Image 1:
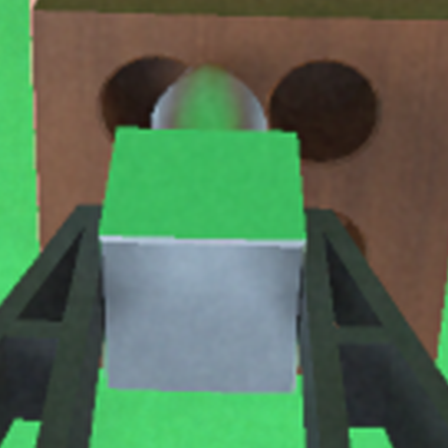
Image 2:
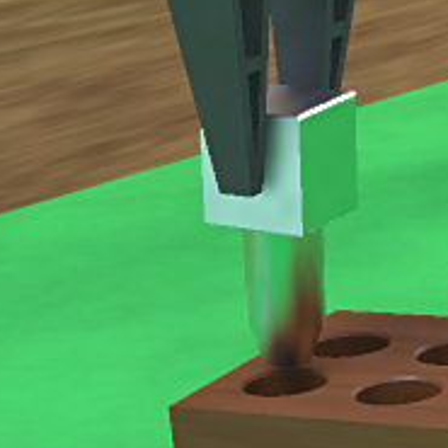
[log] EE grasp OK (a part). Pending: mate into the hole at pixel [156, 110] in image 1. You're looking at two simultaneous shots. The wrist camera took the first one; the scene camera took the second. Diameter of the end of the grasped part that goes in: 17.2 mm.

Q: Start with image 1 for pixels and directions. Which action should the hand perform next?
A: Tilt the part's rear end 5° toward the viewer, pivoting on its tip. Move the part 8 mm to the left and 5 mm away from the viewer. Then guide it straight in.
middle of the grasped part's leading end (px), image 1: (210, 92)
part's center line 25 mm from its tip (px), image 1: (206, 176)
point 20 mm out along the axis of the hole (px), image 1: (148, 166)
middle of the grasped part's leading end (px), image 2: (287, 359)
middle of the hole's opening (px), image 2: (285, 382)
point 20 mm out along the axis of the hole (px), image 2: (275, 292)
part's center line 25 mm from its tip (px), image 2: (283, 248)
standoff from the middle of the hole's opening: 2 mm
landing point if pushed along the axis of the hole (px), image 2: (288, 368)
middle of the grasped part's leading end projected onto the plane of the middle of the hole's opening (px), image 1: (210, 87)
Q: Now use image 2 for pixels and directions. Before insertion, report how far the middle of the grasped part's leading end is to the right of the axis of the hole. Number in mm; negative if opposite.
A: 1
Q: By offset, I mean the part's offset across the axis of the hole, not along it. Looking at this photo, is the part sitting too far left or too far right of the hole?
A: It's sitting too far right.
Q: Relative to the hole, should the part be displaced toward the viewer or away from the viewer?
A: Toward the viewer
